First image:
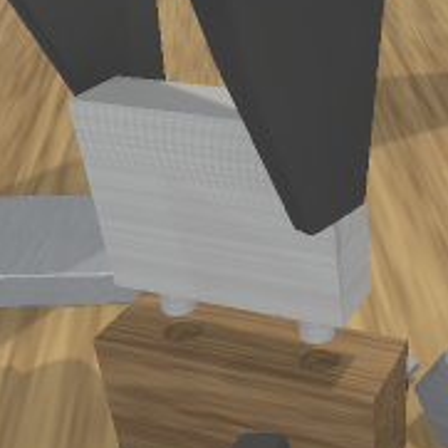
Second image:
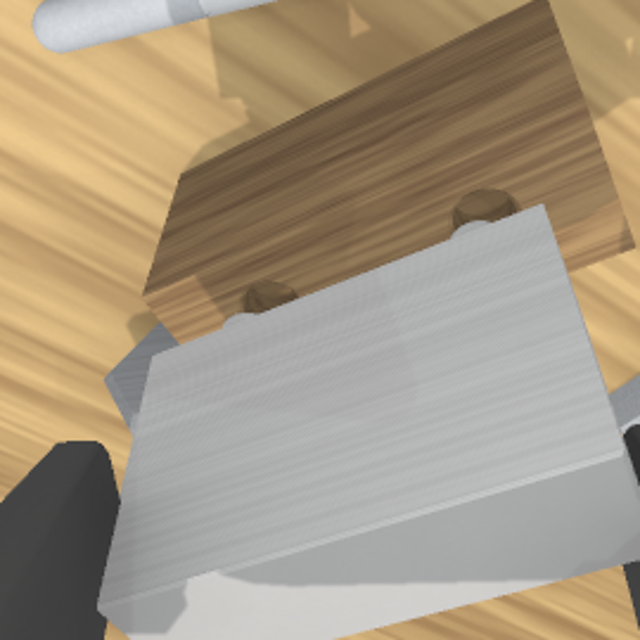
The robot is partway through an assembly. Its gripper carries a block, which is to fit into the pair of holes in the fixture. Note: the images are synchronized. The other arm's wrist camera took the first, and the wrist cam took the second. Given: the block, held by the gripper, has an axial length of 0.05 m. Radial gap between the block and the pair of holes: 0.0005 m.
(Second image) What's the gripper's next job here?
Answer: Tilt the block's tail end 2 deg left, pivoting on its leading end. Twist it 2 deg counterclockwise, as seen from its tail end. Shift the block 2 mm right and 1 mm farther from the camera. Then slide it straight in.

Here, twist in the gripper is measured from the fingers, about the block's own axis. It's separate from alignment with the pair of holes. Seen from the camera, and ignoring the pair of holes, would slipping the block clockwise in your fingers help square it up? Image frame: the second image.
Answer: Yes

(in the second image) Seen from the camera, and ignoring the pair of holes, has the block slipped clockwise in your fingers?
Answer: No

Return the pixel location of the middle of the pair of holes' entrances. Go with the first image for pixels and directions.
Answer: [249, 343]

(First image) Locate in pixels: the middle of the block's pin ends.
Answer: [247, 322]

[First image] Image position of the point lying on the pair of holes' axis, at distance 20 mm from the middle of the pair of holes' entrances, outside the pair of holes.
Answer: [241, 268]

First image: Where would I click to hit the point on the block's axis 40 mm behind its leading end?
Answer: [220, 151]

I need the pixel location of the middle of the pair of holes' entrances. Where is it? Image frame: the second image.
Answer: [373, 266]

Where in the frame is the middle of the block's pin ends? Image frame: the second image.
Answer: [357, 289]

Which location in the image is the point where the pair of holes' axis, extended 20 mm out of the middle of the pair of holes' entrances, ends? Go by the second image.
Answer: [372, 355]

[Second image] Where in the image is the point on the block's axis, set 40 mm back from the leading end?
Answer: [364, 507]

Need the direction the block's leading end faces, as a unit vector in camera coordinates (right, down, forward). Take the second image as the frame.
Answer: [0.01, -0.68, 0.73]

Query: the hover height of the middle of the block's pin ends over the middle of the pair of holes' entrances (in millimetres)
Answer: 8 mm

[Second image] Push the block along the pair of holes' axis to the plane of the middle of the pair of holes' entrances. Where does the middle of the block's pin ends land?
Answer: [358, 258]

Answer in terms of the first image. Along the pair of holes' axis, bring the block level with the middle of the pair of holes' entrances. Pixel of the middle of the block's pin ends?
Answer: [250, 349]
